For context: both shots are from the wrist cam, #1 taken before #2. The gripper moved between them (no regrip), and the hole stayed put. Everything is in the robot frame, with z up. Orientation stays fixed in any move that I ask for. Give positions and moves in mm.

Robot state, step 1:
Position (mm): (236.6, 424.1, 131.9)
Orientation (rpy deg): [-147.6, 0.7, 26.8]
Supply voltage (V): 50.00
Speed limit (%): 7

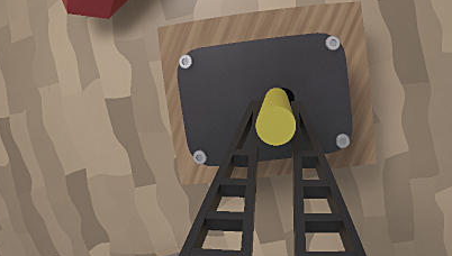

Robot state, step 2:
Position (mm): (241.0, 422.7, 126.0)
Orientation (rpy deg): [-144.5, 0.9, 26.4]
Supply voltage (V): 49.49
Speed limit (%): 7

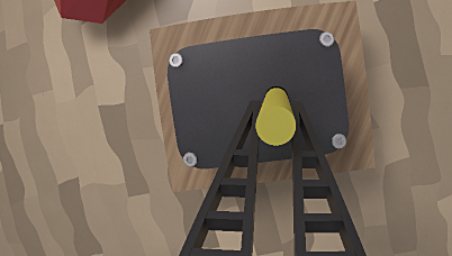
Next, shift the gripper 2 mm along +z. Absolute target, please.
(241.0, 422.7, 128.0)
